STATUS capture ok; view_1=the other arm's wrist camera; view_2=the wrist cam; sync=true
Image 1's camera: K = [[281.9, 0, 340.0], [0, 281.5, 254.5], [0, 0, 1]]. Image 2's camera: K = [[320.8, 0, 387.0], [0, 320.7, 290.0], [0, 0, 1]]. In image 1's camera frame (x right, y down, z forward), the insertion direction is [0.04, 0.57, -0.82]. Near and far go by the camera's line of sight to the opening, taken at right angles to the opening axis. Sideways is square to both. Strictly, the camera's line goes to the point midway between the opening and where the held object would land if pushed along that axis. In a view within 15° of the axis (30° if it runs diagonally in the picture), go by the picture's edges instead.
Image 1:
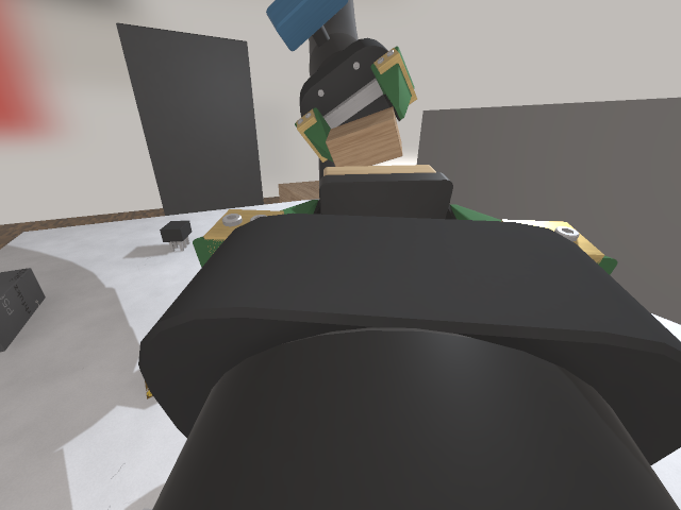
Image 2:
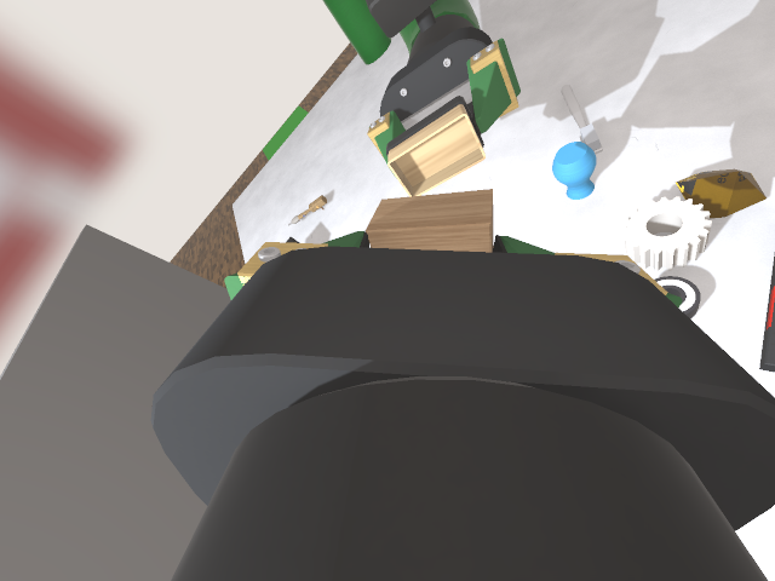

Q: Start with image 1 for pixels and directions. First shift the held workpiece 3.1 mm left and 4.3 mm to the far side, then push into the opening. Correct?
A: No. Tilt the held workpiece's rear end 12 deg left and 4 deg to the far side, pivoting on its leading end. Turn it 20 deg counterclockwise, as seen from its rear end. Then make that move, and push it straight in.

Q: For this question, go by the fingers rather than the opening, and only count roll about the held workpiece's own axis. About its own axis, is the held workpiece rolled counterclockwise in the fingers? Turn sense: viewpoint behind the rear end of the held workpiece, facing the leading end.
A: yes
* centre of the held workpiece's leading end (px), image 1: [364, 149]
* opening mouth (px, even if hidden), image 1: [375, 195]
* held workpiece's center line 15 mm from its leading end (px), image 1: [365, 140]
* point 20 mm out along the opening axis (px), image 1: [370, 181]
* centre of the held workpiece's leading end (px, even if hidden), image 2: [438, 220]
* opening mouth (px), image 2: [436, 160]
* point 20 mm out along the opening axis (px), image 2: [438, 177]
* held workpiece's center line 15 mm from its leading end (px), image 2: [432, 240]
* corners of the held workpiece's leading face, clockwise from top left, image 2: [383, 199], [491, 189], [492, 240], [395, 244]
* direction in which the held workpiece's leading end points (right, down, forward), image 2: [0.25, -0.69, 0.68]
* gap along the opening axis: 63.9 mm
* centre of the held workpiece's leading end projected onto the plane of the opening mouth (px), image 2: [430, 154]
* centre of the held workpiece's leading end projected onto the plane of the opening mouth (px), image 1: [379, 185]
